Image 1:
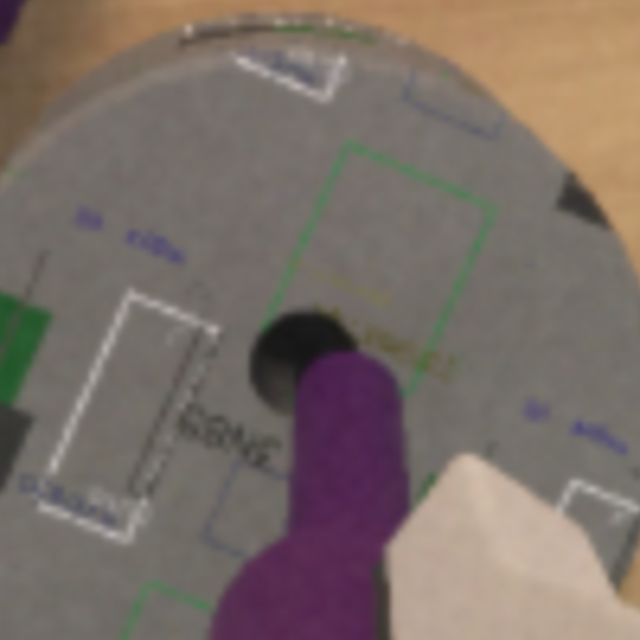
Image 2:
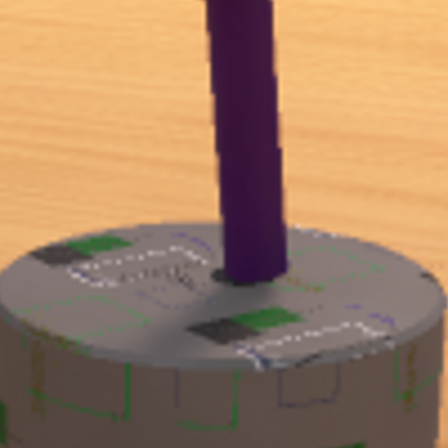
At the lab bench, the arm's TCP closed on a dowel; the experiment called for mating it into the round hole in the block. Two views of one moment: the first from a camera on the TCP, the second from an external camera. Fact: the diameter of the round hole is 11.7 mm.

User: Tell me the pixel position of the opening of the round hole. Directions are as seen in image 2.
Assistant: (242, 275)
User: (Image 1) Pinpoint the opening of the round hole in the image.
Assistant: (305, 365)
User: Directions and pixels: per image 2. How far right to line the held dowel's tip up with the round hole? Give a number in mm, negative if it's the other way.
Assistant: -2.3
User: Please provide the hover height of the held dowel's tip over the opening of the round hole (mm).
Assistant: 2.7 mm
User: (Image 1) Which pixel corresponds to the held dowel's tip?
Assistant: (348, 402)
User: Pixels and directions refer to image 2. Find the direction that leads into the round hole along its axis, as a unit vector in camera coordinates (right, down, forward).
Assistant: [0.03, 0.92, 0.39]
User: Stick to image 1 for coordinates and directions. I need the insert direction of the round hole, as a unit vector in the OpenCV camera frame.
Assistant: [-0.06, -0.12, 0.99]
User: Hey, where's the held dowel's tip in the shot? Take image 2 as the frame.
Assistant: (256, 270)
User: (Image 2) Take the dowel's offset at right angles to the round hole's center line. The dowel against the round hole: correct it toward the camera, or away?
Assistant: away
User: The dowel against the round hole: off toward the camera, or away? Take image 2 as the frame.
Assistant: toward the camera
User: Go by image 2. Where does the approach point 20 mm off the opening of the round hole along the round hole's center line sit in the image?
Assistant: (246, 166)
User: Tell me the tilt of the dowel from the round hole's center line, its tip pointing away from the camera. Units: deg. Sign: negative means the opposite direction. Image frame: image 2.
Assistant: 3
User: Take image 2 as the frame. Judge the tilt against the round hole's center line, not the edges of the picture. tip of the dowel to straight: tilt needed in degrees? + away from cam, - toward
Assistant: -3°
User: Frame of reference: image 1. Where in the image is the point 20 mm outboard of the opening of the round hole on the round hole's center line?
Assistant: (313, 422)
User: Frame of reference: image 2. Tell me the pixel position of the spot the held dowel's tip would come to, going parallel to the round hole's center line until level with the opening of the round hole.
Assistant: (255, 284)
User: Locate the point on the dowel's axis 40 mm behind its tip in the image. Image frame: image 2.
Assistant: (241, 46)
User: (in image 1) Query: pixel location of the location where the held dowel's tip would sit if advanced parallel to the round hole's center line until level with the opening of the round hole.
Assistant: (347, 395)
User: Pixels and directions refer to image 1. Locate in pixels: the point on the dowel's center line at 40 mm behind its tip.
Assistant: (349, 583)
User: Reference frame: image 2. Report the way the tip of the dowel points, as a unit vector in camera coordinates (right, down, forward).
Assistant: [0.13, 0.90, 0.42]
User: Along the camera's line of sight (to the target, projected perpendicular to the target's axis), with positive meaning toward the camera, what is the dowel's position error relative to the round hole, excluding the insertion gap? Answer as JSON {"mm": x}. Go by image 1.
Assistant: {"mm": -3.9}
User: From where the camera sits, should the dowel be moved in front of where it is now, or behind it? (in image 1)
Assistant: in front
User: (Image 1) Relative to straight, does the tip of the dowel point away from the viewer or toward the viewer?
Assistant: toward
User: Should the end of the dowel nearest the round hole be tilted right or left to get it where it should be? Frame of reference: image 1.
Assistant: left
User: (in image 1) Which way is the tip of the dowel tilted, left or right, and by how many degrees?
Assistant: Right, 4 degrees
